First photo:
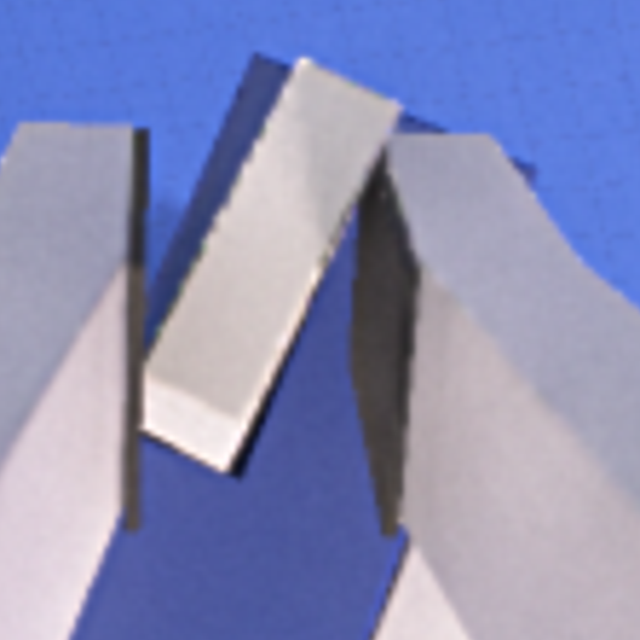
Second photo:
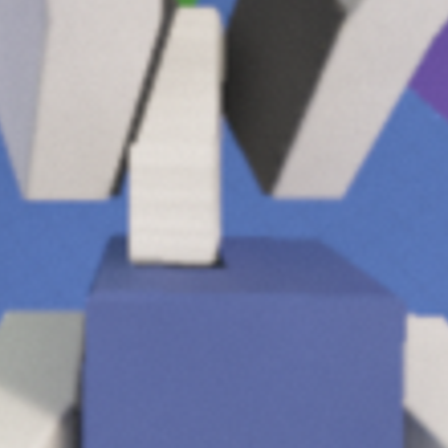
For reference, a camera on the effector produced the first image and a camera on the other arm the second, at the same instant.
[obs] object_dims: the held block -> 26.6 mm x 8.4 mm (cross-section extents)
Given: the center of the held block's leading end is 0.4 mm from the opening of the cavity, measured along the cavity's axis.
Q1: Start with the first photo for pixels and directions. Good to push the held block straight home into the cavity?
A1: Not yet. Twist the held block 5° counterclockwise, as seen from its back end. Then push it straight in.
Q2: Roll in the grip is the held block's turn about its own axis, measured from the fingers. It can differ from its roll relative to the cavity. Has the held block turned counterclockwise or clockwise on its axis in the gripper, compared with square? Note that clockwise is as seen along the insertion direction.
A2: Clockwise
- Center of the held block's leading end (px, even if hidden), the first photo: (251, 307)
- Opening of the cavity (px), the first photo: (252, 305)
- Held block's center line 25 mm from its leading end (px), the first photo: (272, 236)
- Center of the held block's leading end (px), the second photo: (178, 250)
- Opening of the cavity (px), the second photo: (178, 253)
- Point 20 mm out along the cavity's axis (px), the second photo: (181, 72)
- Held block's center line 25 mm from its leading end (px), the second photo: (181, 23)
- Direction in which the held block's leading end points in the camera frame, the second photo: [-0.01, 0.99, 0.10]
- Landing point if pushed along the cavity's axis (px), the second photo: (178, 253)
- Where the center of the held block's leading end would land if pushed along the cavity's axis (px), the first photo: (251, 308)
